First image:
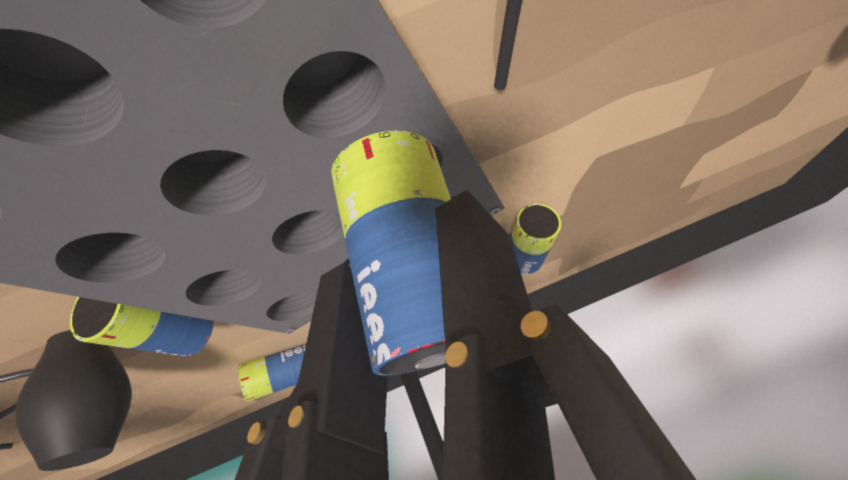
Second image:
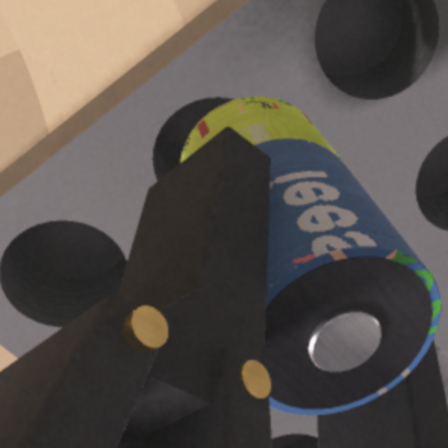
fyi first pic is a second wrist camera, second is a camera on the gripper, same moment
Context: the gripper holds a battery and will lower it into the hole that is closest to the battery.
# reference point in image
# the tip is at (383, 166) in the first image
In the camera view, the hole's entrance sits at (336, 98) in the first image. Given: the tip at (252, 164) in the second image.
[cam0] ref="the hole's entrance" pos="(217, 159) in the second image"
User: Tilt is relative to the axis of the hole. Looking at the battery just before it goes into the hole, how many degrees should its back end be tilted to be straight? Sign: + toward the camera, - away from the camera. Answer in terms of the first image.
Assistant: +3°
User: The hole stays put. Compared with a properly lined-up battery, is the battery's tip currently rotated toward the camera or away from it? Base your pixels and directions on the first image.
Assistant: The tip is rotated 3° toward the camera.
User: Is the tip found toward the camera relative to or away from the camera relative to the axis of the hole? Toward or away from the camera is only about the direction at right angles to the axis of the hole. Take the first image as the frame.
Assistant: Away
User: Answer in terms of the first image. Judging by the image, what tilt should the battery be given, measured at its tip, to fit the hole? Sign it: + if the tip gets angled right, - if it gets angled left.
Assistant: -7°
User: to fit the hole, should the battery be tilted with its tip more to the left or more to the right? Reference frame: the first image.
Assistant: left
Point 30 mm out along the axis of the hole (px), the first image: (364, 166)
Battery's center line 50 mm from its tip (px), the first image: (425, 316)
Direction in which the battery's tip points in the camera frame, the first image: [-0.25, -0.88, 0.41]
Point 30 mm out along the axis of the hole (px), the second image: (229, 204)
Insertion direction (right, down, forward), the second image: [-0.21, -0.42, 0.88]
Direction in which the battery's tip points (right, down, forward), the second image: [-0.29, -0.50, 0.82]
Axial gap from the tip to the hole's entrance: 26.2 mm
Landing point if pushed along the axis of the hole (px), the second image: (238, 129)
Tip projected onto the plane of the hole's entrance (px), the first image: (358, 110)
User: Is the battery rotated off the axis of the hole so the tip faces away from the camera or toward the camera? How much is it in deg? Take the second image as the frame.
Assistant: Toward, 7°
